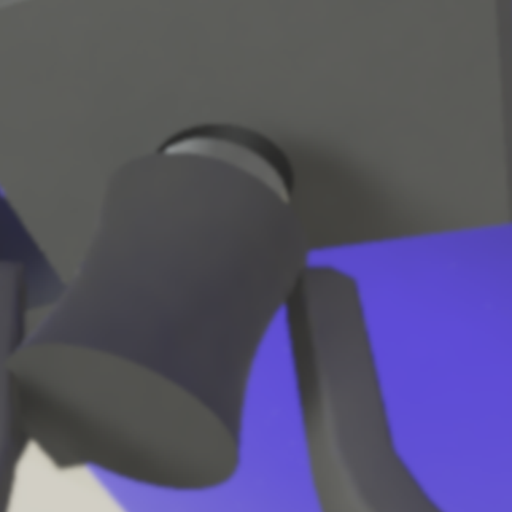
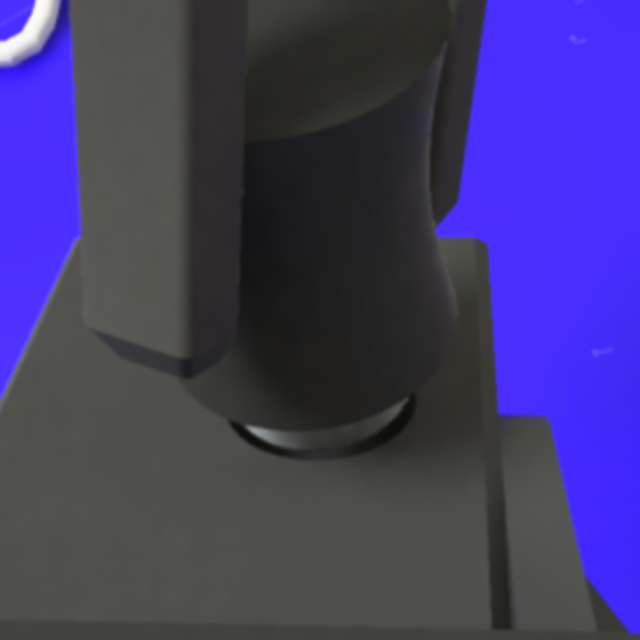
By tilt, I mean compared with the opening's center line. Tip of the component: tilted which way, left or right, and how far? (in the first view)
12° to the right
